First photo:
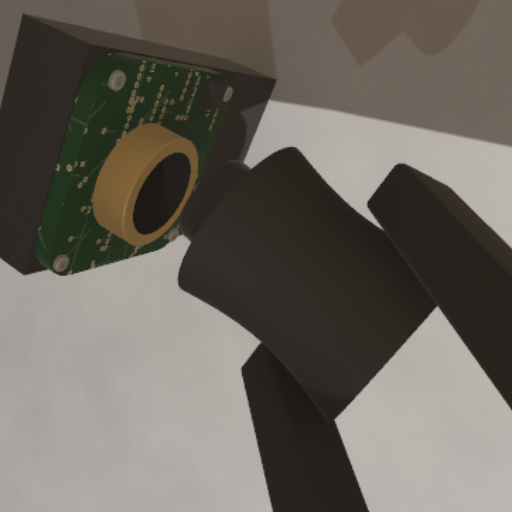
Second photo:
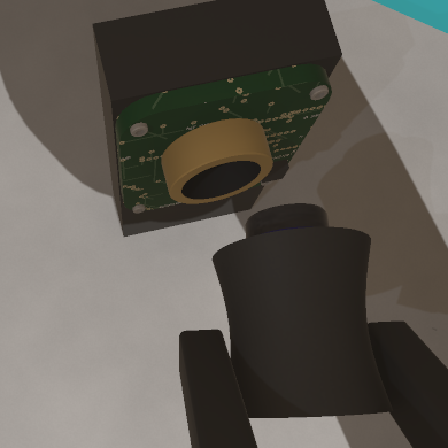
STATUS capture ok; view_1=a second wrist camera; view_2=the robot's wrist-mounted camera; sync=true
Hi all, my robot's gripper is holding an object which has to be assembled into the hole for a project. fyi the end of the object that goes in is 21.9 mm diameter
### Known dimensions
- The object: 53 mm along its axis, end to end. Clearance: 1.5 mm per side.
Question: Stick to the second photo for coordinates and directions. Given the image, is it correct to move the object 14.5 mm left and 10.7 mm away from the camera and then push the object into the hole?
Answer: Not yet. Tilt the object's back end 10° right and 3° away from the camera, pivoting on its tip. Then make that move, and guide it straight in.
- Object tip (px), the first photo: (209, 196)
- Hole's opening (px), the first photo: (163, 194)
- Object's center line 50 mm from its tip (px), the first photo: (386, 340)
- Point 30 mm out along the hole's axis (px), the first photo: (254, 245)
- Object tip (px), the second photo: (285, 218)
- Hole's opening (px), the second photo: (220, 181)
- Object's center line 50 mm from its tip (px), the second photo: (303, 403)
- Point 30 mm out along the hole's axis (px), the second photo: (246, 273)
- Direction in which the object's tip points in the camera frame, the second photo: [-0.05, -0.98, 0.17]
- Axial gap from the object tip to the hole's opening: 20.2 mm
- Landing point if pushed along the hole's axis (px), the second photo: (265, 151)
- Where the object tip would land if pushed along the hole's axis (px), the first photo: (144, 161)
